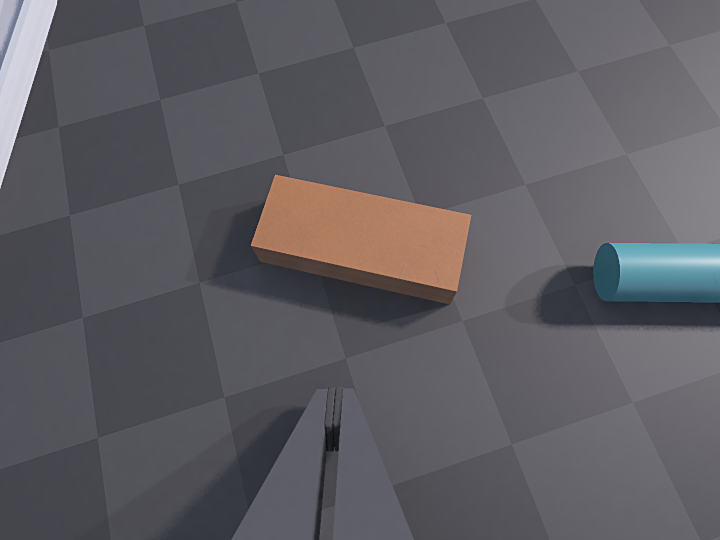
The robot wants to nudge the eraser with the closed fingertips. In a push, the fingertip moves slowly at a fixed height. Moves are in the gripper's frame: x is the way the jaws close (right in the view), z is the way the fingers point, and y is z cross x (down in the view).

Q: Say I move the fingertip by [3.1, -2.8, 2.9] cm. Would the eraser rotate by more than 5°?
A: Yes
